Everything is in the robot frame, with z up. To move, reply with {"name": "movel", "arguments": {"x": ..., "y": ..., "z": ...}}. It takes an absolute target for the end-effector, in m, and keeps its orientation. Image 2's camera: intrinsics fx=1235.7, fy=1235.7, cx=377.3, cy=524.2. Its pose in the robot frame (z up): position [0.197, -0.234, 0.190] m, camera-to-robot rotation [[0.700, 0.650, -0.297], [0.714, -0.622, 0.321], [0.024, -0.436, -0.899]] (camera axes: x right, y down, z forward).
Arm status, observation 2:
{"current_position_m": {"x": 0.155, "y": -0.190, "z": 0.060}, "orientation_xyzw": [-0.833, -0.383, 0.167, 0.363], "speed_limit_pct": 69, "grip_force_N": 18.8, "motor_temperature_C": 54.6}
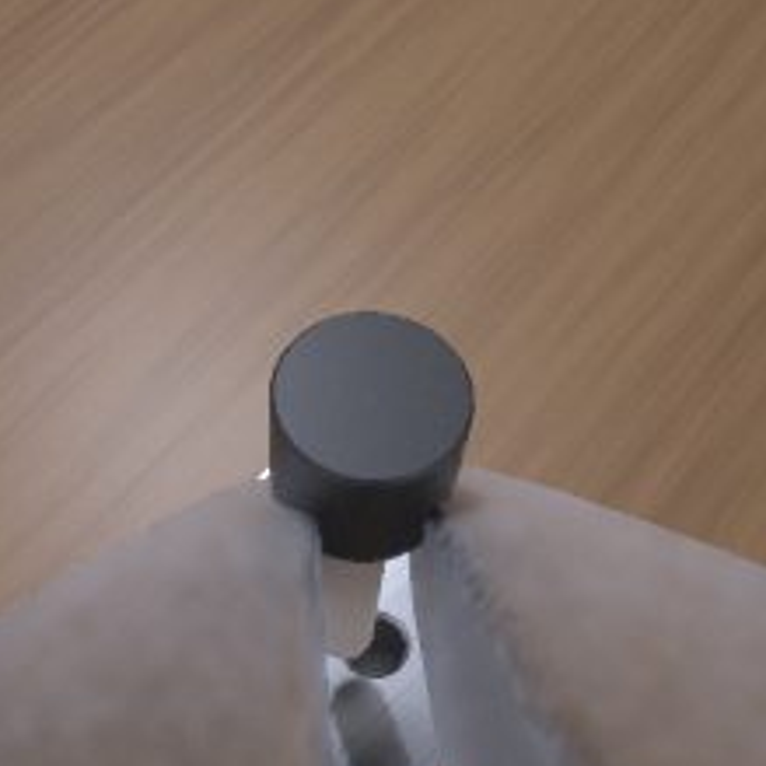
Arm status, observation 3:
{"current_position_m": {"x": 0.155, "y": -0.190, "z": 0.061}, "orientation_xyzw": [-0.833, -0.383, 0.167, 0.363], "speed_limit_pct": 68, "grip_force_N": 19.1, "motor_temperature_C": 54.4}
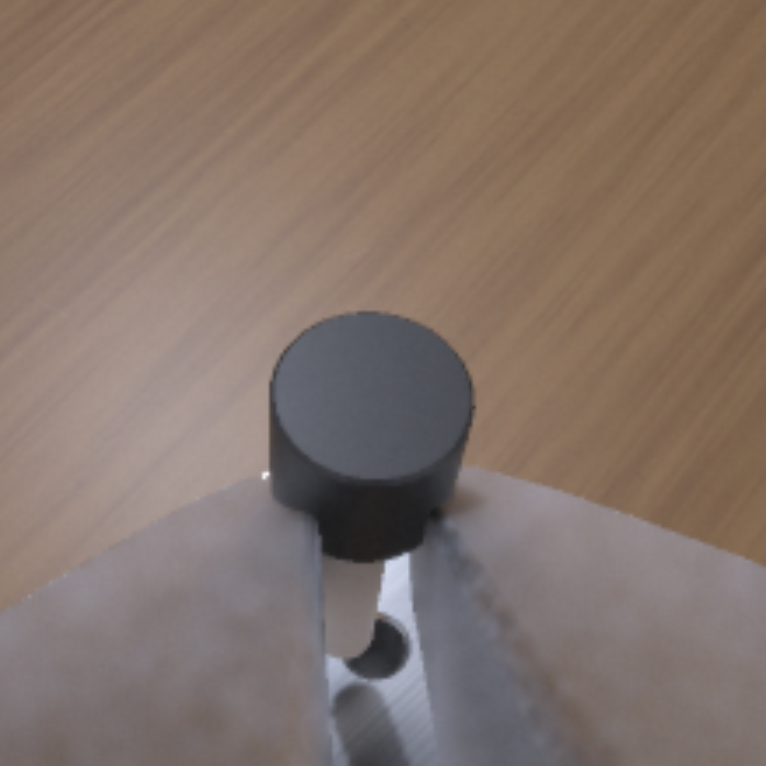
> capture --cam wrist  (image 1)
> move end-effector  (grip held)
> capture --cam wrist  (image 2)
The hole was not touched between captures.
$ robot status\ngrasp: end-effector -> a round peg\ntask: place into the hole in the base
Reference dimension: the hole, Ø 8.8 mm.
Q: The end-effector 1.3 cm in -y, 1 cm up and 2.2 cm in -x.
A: {"name": "movel", "arguments": {"x": 0.133, "y": -0.203, "z": 0.071}}
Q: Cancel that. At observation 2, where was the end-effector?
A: {"x": 0.155, "y": -0.190, "z": 0.060}
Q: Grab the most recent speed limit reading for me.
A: 68%
